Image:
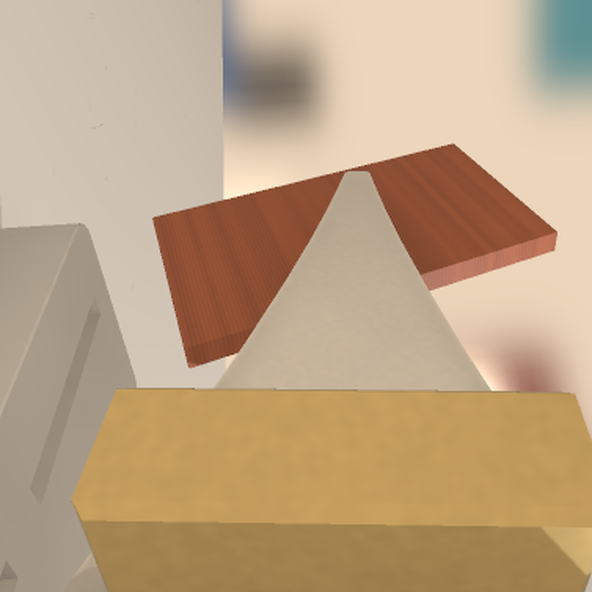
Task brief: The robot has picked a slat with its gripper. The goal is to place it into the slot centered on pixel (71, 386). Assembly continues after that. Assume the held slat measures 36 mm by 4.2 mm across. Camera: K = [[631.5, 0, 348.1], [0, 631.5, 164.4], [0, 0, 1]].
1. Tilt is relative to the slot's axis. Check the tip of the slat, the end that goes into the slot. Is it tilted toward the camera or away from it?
Toward the camera
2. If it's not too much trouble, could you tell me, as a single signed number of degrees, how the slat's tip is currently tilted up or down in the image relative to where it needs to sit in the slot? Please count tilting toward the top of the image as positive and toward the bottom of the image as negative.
-13°
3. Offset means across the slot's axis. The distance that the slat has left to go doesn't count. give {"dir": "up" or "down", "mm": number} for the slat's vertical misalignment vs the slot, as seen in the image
{"dir": "up", "mm": 15.5}
